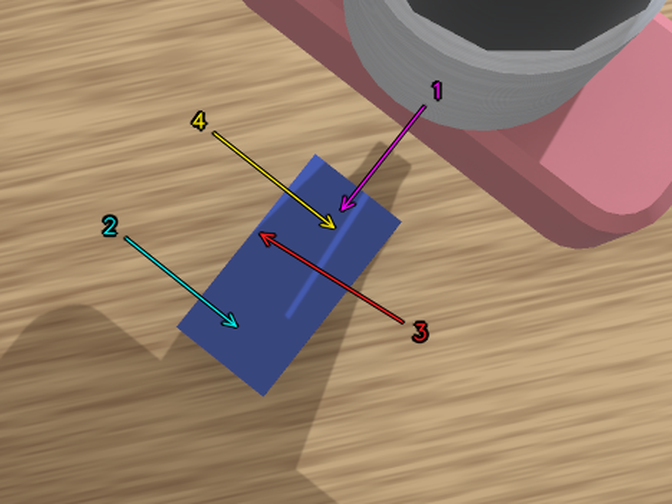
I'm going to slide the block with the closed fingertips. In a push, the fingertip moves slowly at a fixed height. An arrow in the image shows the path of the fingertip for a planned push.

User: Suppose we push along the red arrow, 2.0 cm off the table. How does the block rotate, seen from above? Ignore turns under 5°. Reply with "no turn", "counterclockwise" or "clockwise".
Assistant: counterclockwise
